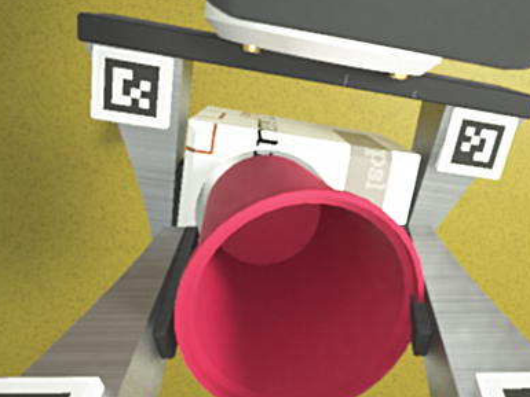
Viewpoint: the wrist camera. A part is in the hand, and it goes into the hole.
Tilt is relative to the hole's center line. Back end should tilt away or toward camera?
toward

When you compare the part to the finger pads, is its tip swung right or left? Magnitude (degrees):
13° left

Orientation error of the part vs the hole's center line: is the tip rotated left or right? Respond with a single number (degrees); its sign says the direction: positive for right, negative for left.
-7

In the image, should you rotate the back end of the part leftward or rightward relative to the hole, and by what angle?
Leftward, 7°

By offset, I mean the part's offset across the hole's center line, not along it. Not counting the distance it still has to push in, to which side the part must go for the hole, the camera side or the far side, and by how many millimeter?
To the far side, 3 mm.

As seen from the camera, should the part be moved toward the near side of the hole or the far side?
far

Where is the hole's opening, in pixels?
[266, 217]

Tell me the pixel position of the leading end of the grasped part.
[265, 212]

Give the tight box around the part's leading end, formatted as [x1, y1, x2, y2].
[205, 154, 322, 266]

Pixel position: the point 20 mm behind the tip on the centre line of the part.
[279, 244]

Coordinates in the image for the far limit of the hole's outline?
[268, 281]

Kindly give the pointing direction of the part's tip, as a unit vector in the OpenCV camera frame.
[-0.24, -0.28, 0.93]

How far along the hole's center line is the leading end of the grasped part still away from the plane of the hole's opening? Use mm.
5 mm

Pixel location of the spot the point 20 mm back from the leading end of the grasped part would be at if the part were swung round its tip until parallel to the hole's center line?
[266, 241]

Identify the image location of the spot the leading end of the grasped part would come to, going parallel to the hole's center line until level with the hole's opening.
[265, 206]
